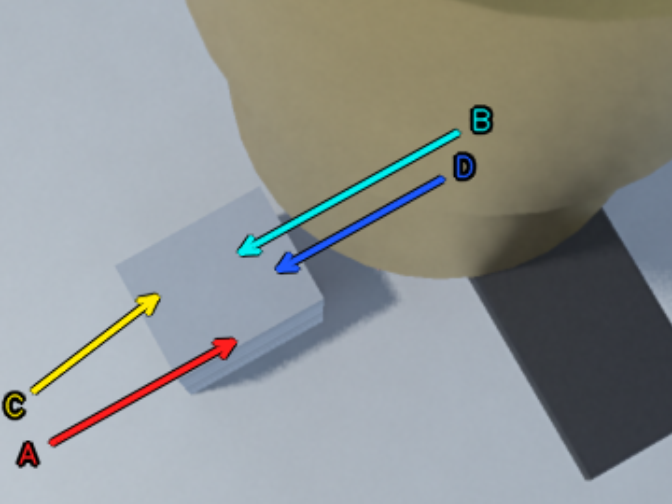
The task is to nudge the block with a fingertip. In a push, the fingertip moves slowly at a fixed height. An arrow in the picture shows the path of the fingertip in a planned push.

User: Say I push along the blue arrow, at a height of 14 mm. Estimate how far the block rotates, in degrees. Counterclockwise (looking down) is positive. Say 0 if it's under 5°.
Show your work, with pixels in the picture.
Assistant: The push goes from [441, 179] to [279, 269].
In the picture, it goes mostly left.
The center of mass is at [223, 295].
The push's line passes through the center of mass.
Pushing left, through the center of mass, slides it with almost no turn.
Answer: 0
